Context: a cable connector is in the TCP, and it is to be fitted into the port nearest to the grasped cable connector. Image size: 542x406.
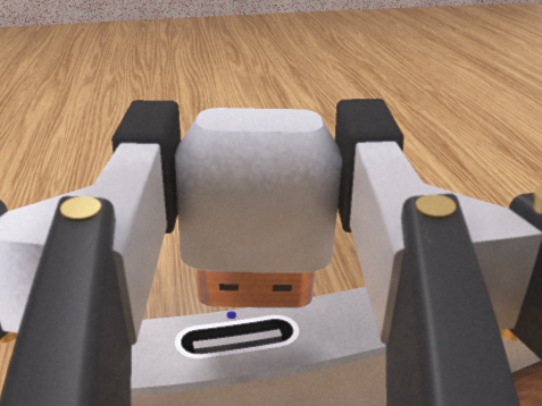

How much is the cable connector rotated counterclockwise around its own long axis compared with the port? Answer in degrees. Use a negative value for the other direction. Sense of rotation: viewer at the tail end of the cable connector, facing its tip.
-13
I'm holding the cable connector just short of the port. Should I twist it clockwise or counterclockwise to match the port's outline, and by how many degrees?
Counterclockwise, 13 degrees.
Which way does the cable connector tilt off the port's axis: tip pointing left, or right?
Left
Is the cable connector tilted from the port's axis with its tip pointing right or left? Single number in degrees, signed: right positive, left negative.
-2
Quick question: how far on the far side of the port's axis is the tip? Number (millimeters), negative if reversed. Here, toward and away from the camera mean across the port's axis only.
1.5
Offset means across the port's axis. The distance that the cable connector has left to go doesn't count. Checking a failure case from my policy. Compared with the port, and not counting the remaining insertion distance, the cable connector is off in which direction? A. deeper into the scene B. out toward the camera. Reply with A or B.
A
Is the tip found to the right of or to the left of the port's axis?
Right
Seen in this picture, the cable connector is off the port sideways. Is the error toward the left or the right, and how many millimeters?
Toward the right, 3.5 mm
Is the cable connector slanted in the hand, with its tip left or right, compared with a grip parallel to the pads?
Left
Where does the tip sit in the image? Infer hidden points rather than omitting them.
(254, 297)
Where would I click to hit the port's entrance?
(237, 336)
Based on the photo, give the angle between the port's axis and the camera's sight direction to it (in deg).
44°
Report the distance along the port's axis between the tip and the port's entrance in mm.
9.4 mm
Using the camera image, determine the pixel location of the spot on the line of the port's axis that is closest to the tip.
(236, 302)
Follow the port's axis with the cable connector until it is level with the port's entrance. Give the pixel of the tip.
(255, 331)
